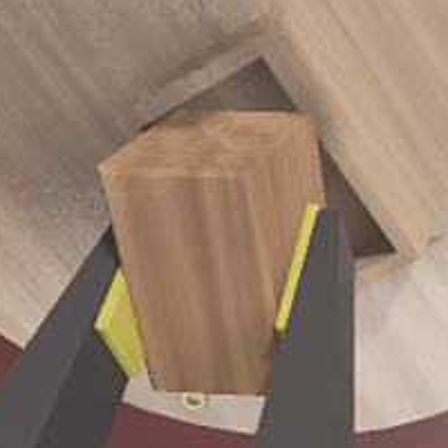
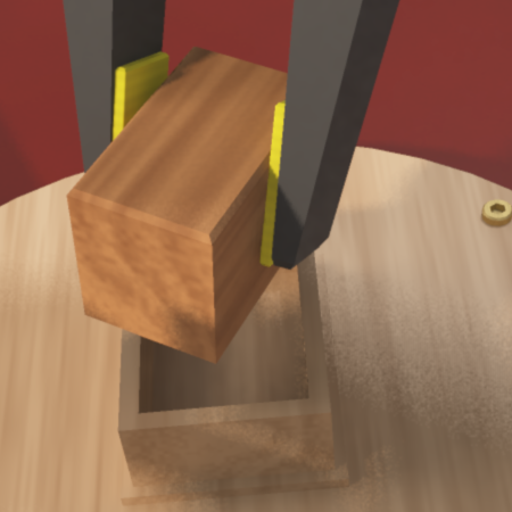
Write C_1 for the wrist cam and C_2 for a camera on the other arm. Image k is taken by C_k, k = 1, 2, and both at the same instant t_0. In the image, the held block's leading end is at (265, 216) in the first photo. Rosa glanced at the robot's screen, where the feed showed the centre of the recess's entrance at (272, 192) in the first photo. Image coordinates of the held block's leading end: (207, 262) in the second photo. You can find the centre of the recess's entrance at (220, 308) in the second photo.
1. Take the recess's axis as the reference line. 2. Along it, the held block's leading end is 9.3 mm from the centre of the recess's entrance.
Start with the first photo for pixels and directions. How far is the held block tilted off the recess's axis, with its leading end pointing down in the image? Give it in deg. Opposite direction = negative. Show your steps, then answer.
Leading end at (265, 216)
20 mm back along its center line: (214, 272)
If it were straight, that would be at (225, 269)
The difference has a component of 2.6 px down in the image
At about 6.06 px/mm, that's 2.6 / 6.06 = 0.4 mm
Its rear end leans asin(0.4 / 20) = 1° that way, so its leading end points up in the image
So: -1
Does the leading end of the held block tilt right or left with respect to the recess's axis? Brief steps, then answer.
Leading end at (265, 216)
20 mm back along its center line: (214, 272)
If it were straight, that would be at (225, 269)
The difference has a component of 11.7 px left
At about 6.66 px/mm, that's 11.7 / 6.66 = 1.8 mm
Its rear end leans asin(1.8 / 20) = 5° that way, so its leading end points right
So: Right
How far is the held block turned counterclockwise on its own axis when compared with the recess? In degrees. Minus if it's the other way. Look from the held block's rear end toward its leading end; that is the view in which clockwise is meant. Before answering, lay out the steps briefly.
Across its leading end, its midline runs from (206, 214) to (324, 218)
Matched to the recess, that would run from (218, 240) to (313, 191)
So it's rolled about 28° clockwise
So: -28
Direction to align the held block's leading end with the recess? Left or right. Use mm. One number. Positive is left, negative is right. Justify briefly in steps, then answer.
Leading end at (265, 216), recess at (272, 192)
Gap along the axis ≈ 9.3 mm
Pushed straight in, it lands at (281, 195)
Its miss has a component of 8.6 px right
Scale that way ≈ 5.64 px/mm
Offset = 8.6 / 5.64 = 1.5 mm
So: 1.5
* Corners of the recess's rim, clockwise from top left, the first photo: (139, 128), (261, 56), (397, 252), (281, 312)
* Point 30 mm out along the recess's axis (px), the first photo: (212, 268)
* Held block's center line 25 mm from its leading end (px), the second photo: (202, 137)
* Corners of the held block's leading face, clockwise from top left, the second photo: (201, 175), (313, 212), (213, 361), (93, 316)
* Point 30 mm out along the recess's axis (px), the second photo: (197, 164)
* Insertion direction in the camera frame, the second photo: [0.10, 0.65, 0.75]
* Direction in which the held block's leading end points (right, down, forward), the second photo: [0.01, 0.64, 0.77]
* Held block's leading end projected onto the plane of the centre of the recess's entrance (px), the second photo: (213, 303)
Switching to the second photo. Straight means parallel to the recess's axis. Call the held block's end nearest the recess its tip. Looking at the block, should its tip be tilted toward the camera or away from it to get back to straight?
toward
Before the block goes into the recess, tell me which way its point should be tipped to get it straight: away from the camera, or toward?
Toward
